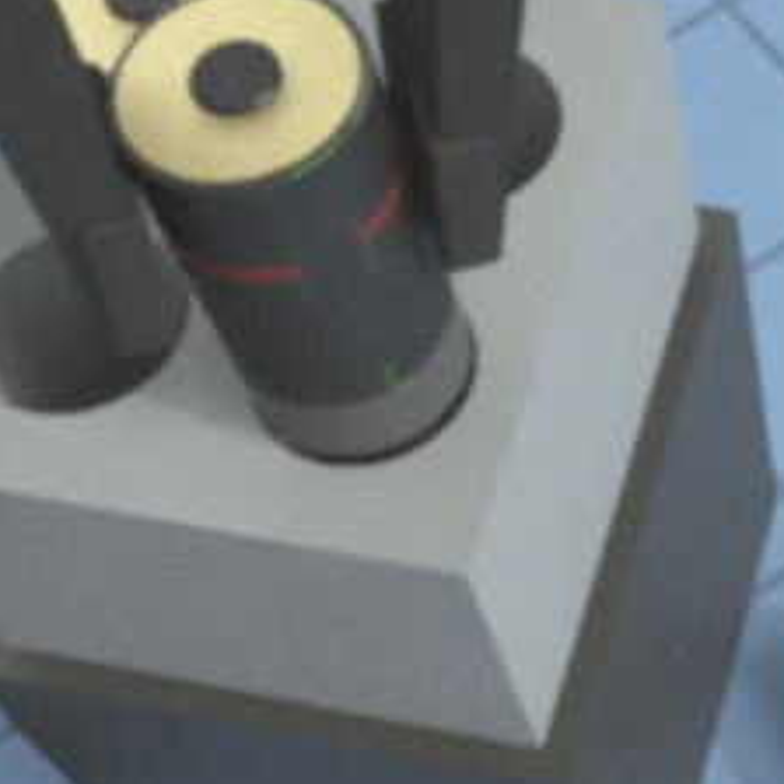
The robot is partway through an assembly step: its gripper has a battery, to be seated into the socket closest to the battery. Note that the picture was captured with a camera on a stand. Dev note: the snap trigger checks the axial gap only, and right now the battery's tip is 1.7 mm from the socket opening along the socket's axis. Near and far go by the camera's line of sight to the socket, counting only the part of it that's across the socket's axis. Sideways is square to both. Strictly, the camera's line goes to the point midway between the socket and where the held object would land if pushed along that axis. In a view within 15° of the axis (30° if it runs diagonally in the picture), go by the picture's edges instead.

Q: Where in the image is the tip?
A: (360, 359)

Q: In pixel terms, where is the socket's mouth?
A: (363, 367)

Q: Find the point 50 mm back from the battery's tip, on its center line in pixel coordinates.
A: (237, 82)

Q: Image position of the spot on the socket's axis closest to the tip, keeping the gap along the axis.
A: (360, 359)

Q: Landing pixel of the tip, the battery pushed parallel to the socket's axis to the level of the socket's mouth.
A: (363, 367)

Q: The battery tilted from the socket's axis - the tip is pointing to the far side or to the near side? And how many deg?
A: 0°

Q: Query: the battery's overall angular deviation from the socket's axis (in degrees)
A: 0°
